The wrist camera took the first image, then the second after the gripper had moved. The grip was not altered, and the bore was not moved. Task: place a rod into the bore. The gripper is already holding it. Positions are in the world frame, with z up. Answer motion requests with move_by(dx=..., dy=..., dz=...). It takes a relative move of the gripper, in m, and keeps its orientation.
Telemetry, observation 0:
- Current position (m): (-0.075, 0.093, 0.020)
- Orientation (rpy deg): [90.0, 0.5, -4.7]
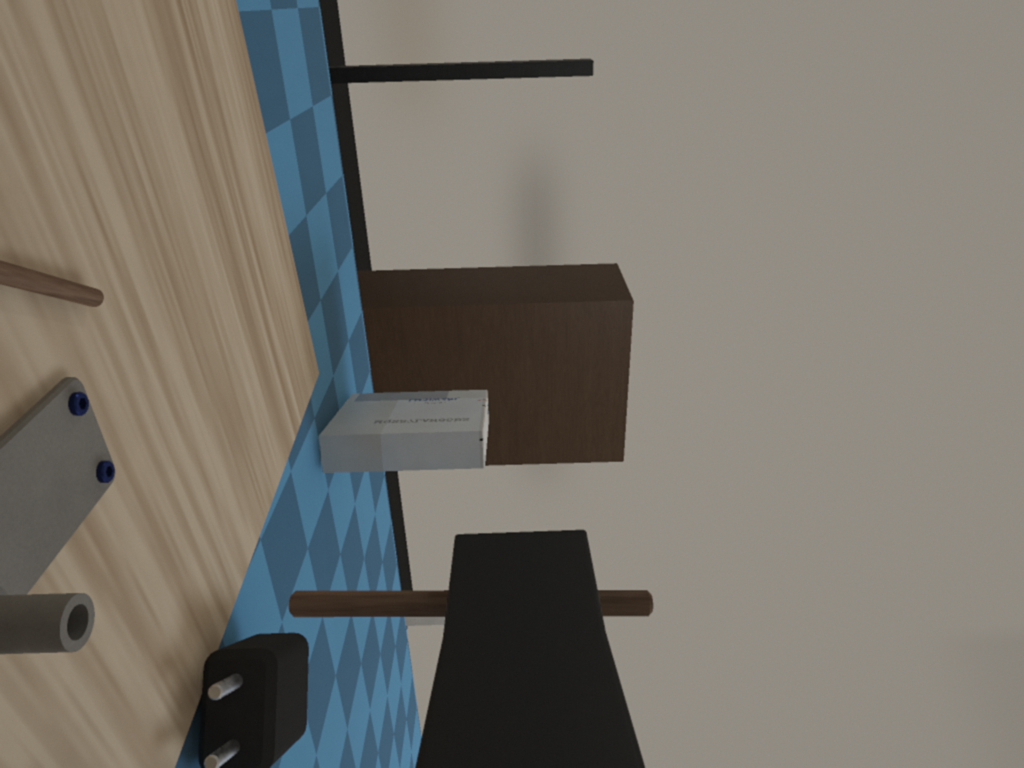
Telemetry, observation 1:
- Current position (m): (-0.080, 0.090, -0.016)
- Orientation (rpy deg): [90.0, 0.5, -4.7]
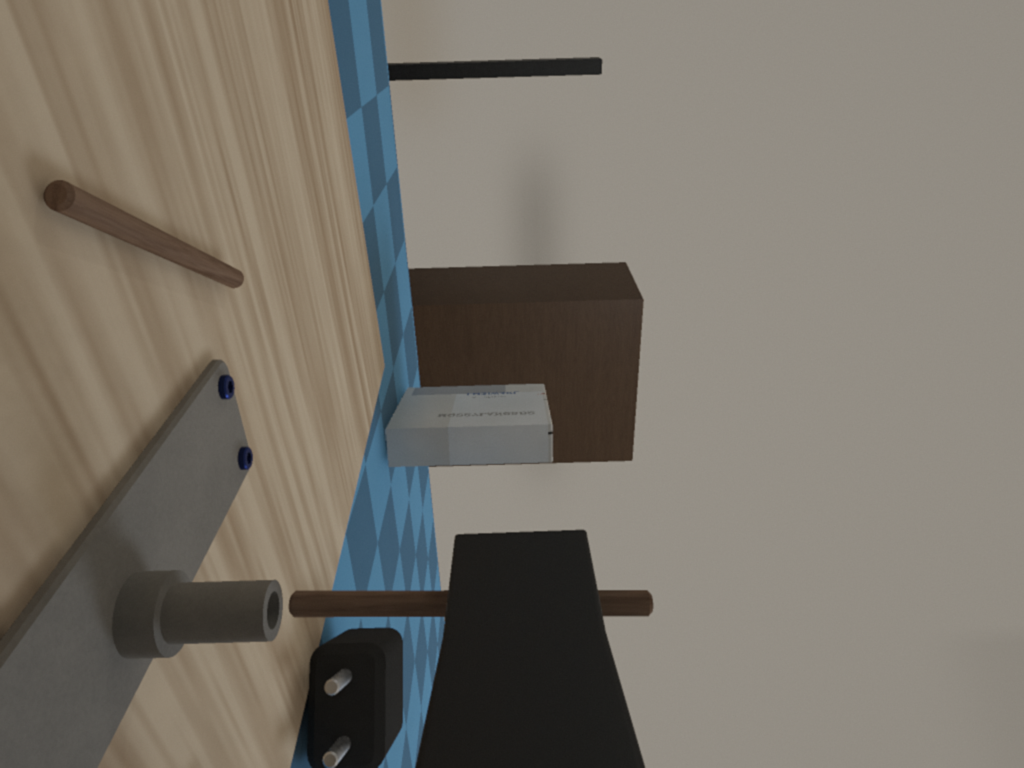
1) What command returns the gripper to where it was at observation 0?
move_by(dx=0.005, dy=0.003, dz=0.036)
